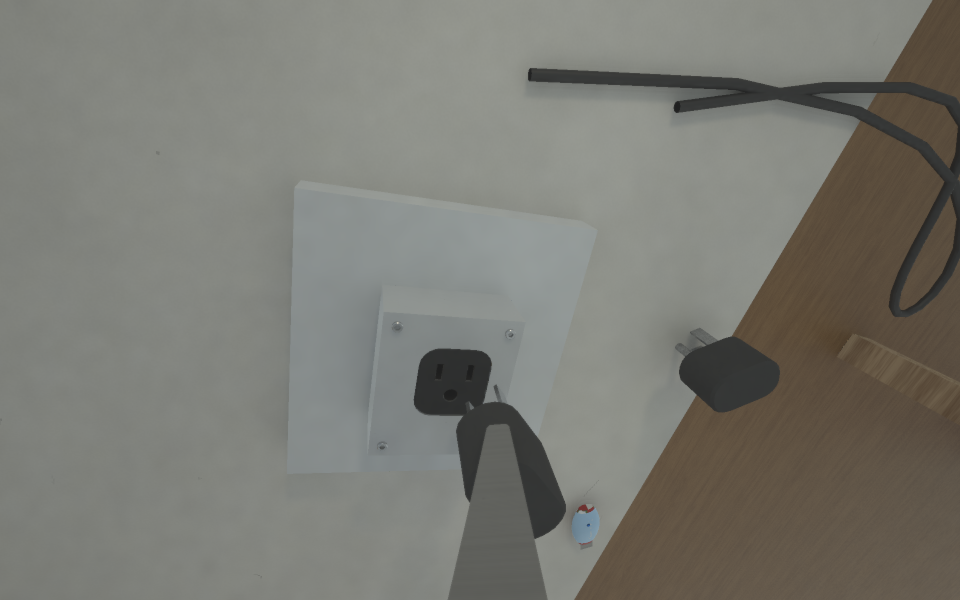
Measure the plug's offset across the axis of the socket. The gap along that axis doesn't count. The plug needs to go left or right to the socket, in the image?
Left
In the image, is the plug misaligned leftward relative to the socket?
No
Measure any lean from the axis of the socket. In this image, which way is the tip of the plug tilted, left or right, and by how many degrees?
Right, 4 degrees
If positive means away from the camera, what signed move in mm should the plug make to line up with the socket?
-7.7 mm
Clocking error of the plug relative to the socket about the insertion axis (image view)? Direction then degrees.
CCW 42 deg
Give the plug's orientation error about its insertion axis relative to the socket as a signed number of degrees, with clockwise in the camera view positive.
-42°
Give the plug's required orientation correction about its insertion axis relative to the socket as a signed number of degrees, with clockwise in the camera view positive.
42°
